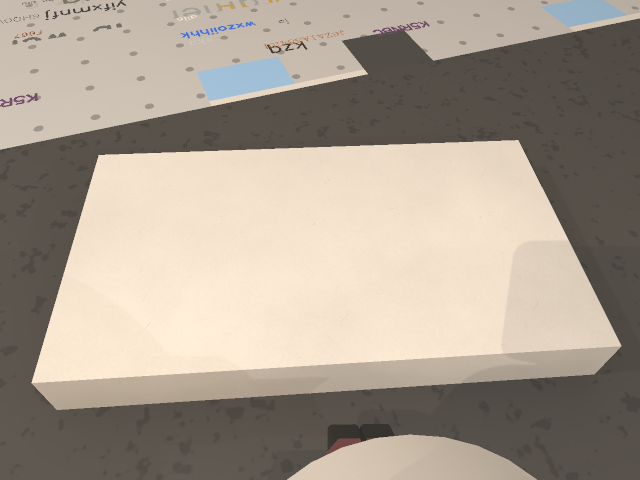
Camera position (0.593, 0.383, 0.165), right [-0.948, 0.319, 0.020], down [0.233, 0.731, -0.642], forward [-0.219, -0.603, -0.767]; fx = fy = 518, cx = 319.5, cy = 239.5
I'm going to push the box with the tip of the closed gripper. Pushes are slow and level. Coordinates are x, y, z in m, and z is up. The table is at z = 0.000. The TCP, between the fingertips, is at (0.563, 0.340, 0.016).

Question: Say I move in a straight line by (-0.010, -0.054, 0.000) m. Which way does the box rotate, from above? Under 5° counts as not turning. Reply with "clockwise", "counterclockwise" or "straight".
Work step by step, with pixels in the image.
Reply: The push goes from (359, 442) to (330, 284).
In the image, it goes mostly up.
The center of mass is at (323, 254). Projected to the push's height, it's at (323, 245).
The push's line passes through the center of mass.
Pushing up, through the center of mass, slides it with almost no turn.
Answer: straight

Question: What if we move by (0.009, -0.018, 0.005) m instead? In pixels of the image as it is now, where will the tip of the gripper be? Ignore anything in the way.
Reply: (310, 384)

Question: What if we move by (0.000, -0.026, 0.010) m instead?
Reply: (330, 347)
